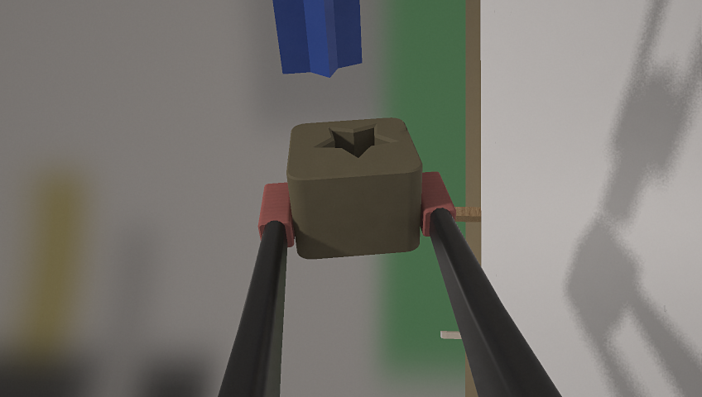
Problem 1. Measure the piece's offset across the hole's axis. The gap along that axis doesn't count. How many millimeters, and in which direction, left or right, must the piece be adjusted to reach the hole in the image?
8.8 mm, right

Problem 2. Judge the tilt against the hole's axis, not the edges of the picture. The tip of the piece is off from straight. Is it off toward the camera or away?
away

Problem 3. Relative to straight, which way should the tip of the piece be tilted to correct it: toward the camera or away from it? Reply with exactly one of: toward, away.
toward

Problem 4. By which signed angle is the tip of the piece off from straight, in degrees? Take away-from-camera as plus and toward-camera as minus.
+2.6°

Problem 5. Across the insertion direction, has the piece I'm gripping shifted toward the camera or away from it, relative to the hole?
It has shifted toward the camera.

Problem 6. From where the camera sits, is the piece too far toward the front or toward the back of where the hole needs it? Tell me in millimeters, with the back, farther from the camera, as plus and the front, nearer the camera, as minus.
-2.0 mm

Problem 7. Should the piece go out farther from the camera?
Yes
